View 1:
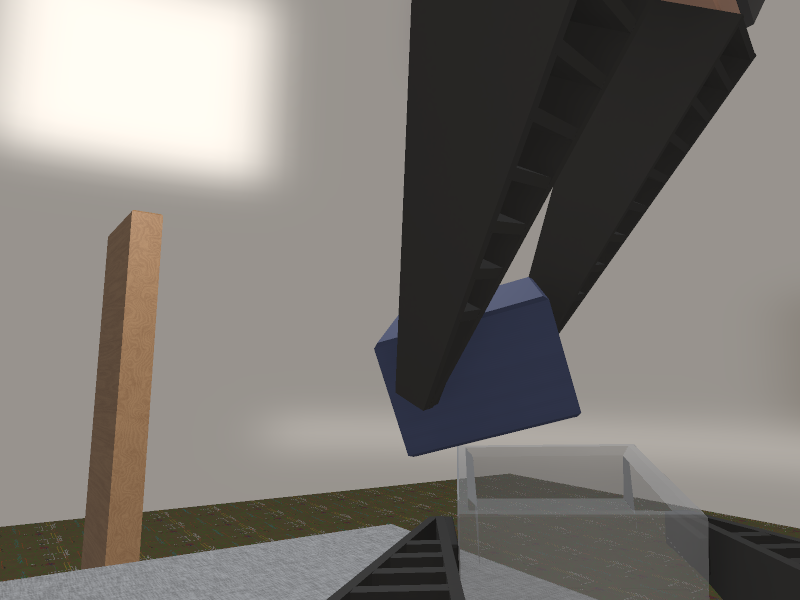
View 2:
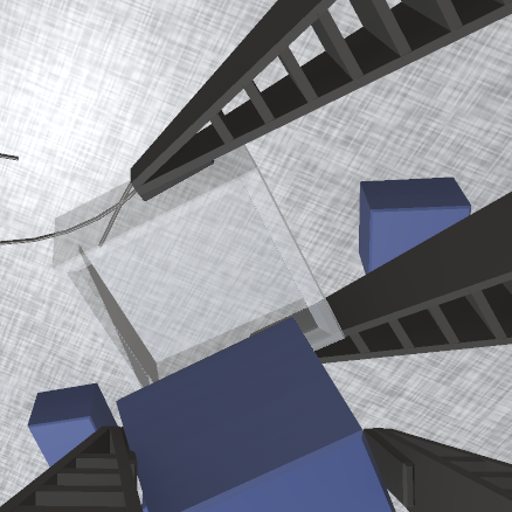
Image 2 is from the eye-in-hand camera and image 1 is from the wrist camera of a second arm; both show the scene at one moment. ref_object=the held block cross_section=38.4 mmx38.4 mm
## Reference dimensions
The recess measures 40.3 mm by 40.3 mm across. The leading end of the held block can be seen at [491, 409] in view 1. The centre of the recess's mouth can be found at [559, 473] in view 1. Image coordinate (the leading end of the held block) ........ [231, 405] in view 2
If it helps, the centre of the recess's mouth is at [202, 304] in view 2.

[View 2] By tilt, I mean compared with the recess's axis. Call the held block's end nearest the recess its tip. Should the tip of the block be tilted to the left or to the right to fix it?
The tip should be tilted to the right.
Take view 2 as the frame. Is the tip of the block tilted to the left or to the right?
The tip is tilted to the left.
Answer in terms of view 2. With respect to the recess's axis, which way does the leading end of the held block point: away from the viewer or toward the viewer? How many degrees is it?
Toward, 13°
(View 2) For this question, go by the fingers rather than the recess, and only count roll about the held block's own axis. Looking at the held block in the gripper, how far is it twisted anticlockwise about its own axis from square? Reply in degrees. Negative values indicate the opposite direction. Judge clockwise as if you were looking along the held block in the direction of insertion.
26
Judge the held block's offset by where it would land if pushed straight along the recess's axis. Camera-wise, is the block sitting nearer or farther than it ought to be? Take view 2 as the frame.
farther
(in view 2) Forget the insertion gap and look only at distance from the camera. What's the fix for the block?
Move it toward the camera.
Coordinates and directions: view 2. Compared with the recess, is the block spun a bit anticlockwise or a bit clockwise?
clockwise
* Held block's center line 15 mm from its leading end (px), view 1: [474, 352]
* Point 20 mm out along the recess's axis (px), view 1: [557, 391]
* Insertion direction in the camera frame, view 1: [0.04, 1.00, 0.05]
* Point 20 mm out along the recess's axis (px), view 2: [218, 363]
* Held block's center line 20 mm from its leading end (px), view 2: [271, 493]
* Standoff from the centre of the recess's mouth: 15.0 mm
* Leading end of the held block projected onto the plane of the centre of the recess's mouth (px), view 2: [218, 359]
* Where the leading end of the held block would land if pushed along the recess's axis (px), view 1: [493, 469]
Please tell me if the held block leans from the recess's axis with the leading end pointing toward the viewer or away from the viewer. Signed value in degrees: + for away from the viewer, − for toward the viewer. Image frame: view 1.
6
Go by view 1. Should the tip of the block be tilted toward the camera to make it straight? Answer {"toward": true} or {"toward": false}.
{"toward": true}
